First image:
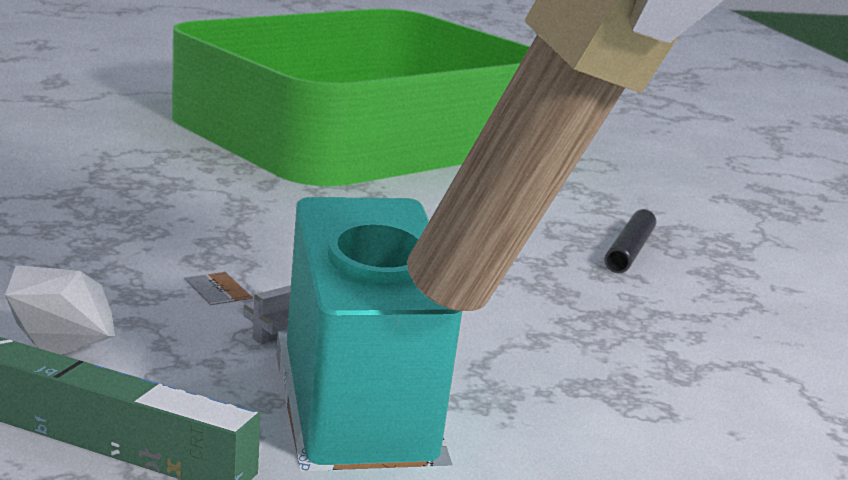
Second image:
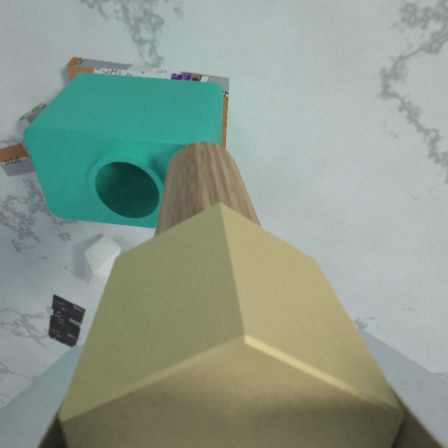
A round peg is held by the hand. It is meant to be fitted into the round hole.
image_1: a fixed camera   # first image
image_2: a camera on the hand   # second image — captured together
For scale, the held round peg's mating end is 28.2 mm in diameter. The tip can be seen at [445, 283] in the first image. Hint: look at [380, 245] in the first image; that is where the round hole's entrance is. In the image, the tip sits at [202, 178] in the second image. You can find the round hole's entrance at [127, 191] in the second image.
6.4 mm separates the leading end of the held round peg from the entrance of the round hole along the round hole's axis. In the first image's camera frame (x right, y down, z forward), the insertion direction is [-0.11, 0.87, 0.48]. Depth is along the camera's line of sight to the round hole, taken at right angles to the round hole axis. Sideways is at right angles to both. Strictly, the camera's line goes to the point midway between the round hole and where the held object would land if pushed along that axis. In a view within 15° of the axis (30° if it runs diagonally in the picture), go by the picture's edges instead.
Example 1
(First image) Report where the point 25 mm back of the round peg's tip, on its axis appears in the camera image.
[482, 223]
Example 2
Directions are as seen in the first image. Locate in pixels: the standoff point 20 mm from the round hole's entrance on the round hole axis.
[386, 192]
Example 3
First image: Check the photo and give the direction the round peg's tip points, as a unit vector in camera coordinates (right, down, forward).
[-0.43, 0.73, 0.53]
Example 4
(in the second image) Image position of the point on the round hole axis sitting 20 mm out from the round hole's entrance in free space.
[113, 220]
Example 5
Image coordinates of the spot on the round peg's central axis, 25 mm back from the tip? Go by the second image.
[204, 198]
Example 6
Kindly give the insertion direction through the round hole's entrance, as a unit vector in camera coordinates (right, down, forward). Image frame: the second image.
[0.14, -0.75, 0.64]
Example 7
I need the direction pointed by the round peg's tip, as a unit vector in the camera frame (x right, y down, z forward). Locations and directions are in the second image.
[-0.04, -0.54, 0.84]
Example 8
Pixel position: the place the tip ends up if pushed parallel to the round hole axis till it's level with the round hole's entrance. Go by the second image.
[205, 169]
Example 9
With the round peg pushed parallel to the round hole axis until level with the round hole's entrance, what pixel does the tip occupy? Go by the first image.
[443, 300]
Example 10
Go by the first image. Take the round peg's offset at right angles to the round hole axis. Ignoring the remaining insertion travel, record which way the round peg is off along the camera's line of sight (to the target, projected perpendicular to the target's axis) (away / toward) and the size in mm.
Toward, 29.7 mm
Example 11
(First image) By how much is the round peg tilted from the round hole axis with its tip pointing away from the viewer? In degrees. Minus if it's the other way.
6
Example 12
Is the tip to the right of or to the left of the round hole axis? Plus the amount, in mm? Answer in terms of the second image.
26.4 mm right
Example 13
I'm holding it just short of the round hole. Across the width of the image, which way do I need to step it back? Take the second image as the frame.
To the left.
